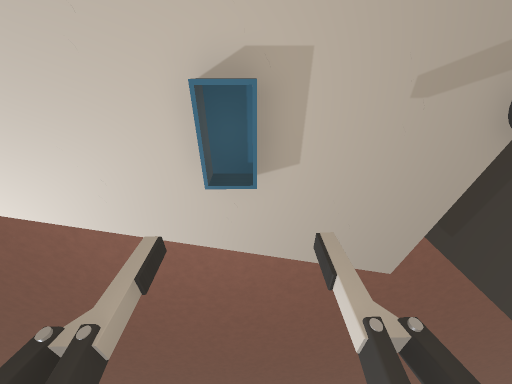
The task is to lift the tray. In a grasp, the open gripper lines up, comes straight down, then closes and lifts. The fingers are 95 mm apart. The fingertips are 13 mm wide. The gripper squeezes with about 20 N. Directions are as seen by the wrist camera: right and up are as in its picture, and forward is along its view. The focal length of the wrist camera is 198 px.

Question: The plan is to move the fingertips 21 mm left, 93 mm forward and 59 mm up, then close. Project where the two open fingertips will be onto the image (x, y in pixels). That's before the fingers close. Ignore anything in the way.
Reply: (185, 167) and (271, 166)

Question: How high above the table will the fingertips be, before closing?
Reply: 12 mm

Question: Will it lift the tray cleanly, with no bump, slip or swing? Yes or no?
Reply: Yes
